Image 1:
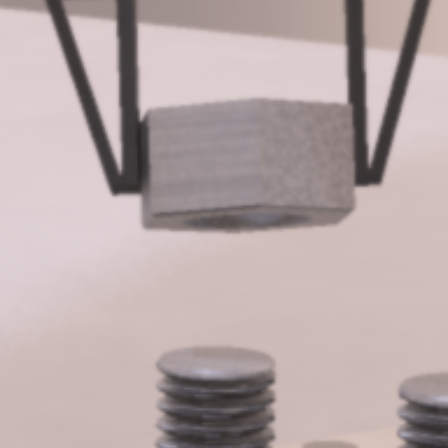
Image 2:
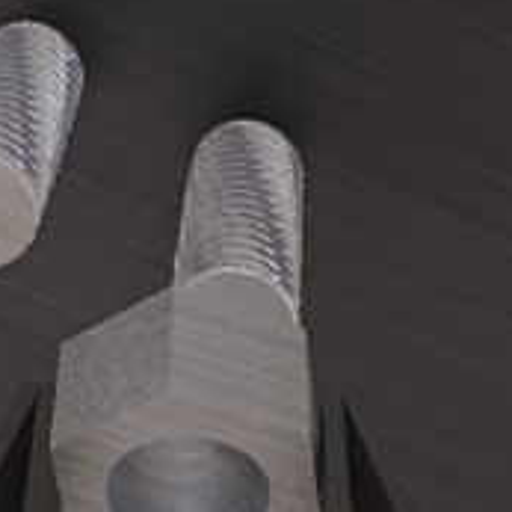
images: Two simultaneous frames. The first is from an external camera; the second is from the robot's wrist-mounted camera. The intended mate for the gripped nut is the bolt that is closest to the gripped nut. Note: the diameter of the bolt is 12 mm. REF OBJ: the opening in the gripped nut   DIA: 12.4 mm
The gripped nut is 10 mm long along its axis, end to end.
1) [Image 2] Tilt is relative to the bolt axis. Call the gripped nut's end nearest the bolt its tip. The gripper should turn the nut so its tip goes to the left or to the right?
So the tip goes to the right.

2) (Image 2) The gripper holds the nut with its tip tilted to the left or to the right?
The tip is tilted to the left.

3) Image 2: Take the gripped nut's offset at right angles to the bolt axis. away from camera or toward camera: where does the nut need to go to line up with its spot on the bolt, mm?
away from camera, 3.4 mm

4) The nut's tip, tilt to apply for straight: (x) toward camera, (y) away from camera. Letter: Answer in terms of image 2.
y

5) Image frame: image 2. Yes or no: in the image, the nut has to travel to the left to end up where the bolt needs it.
No
